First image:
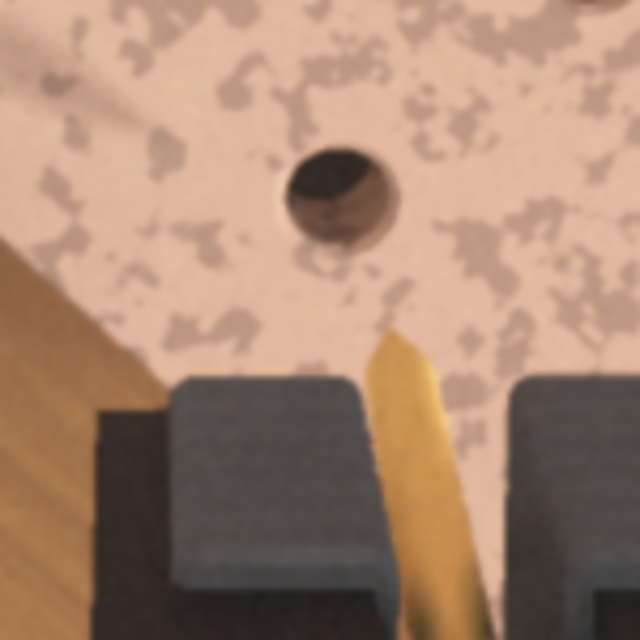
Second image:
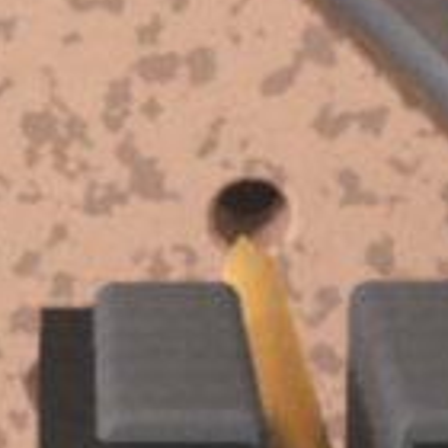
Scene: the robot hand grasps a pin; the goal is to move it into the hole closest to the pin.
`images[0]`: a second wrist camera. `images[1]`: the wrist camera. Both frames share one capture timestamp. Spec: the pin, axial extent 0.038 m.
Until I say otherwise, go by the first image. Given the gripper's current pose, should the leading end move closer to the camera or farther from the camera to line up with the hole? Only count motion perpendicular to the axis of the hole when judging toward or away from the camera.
Closer
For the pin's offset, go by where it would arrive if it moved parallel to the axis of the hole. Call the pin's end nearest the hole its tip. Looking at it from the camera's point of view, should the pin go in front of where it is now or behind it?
front
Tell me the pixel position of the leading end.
(390, 331)
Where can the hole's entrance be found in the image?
(338, 200)
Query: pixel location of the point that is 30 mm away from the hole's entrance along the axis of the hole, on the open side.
(415, 439)
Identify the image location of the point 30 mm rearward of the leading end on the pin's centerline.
(451, 632)
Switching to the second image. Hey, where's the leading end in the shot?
(242, 239)
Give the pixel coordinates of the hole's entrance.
(252, 218)
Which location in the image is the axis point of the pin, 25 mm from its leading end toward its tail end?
(289, 413)
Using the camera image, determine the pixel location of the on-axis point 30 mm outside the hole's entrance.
(283, 411)
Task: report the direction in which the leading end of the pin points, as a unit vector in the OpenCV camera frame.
[0.00, -0.20, 0.98]
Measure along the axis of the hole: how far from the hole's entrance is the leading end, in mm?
11.2 mm
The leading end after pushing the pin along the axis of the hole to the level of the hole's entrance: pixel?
(233, 179)
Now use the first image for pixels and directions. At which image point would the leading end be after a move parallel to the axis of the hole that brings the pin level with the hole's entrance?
(363, 251)
